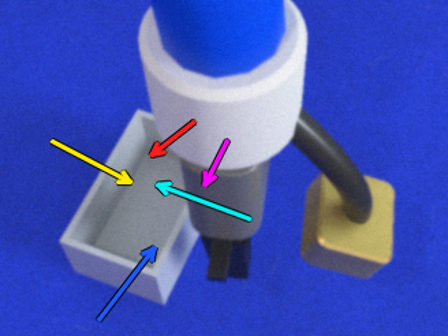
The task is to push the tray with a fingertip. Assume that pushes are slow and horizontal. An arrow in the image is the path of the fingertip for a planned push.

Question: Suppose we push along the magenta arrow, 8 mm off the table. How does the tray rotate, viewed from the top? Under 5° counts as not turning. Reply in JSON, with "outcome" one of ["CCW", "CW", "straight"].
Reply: {"outcome": "CW"}
